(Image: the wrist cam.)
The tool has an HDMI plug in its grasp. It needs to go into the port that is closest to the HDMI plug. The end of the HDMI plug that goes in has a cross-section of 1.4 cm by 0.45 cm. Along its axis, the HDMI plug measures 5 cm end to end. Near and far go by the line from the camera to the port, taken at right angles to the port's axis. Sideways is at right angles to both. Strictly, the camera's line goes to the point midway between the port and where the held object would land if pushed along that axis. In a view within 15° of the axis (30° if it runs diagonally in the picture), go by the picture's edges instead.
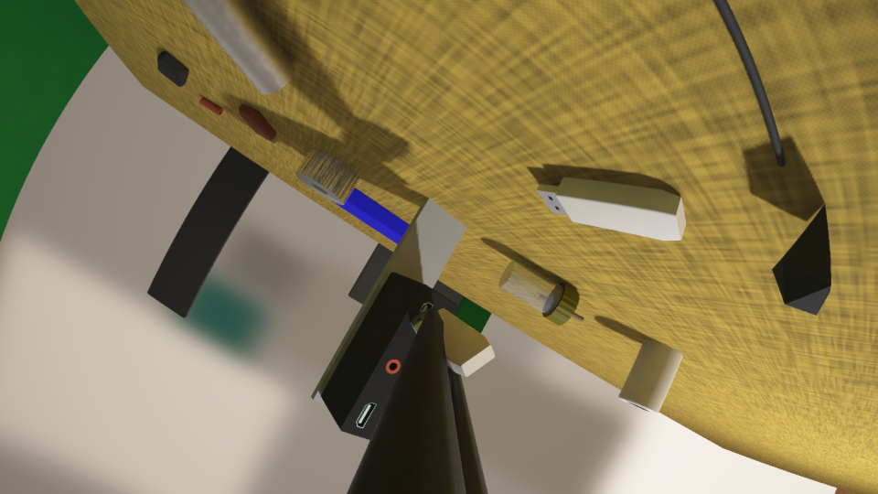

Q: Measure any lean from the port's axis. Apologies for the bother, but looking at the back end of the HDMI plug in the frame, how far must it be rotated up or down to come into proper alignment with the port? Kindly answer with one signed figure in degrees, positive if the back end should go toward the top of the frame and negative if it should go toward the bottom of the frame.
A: +6°
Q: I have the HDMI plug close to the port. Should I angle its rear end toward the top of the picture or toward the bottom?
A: Top
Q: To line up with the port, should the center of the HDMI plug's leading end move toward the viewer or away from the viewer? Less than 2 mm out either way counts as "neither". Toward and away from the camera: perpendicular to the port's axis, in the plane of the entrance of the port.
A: neither
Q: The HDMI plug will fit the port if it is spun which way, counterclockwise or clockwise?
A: counterclockwise
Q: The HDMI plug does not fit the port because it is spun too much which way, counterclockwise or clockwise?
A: clockwise
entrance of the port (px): (421, 316)
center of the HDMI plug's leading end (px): (422, 316)
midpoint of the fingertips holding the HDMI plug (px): (442, 330)
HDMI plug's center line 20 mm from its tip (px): (442, 332)
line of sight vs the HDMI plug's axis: 33 degrees
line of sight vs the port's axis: 33 degrees
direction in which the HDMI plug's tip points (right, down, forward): [-0.46, -0.19, 0.87]
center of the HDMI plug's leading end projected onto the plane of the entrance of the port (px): (421, 315)
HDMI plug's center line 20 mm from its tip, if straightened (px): (444, 328)
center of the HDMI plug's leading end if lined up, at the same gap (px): (422, 316)
